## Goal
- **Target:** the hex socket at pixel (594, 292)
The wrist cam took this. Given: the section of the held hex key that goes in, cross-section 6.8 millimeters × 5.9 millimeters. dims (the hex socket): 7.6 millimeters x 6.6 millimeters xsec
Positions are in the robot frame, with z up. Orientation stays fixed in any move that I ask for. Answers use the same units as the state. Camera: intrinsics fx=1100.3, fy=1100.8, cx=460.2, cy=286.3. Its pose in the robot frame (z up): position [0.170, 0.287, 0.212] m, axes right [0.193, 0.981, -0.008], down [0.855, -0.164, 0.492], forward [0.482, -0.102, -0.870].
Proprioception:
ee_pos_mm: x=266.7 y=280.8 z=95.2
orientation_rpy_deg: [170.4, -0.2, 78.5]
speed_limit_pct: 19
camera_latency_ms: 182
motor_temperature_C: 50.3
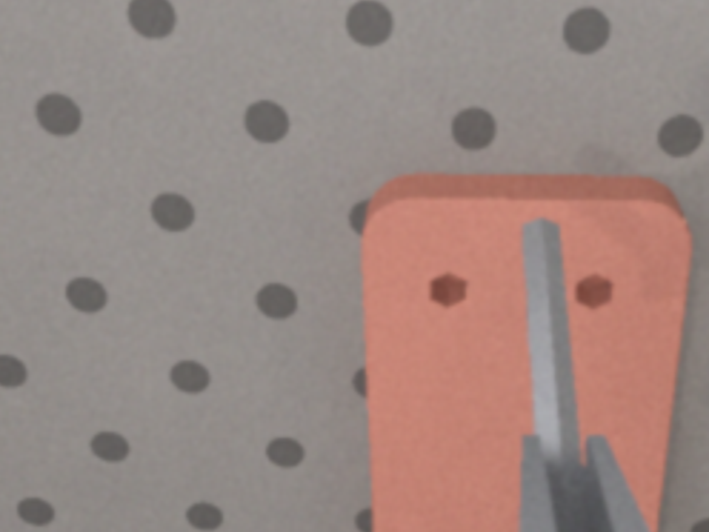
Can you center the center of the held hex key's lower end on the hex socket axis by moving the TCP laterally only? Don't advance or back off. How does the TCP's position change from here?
x=22.7 y=7.3 z=0.0
